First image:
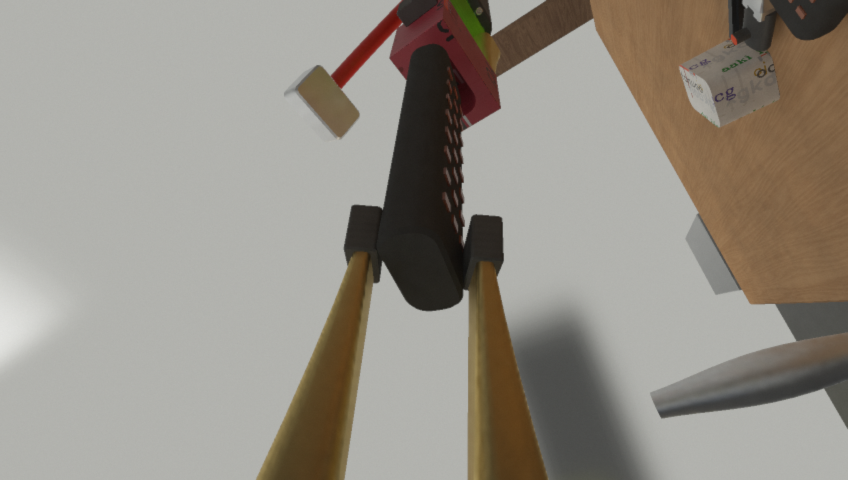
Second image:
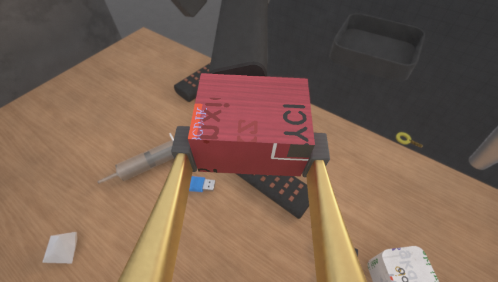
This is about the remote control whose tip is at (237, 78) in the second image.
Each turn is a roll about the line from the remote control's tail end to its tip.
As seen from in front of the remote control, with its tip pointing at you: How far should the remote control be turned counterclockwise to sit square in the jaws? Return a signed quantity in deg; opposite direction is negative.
+22
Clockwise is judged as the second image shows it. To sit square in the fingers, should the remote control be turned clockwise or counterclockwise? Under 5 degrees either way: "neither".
counterclockwise
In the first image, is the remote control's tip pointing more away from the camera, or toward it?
away
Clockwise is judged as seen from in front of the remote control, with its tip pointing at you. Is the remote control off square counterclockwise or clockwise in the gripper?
clockwise
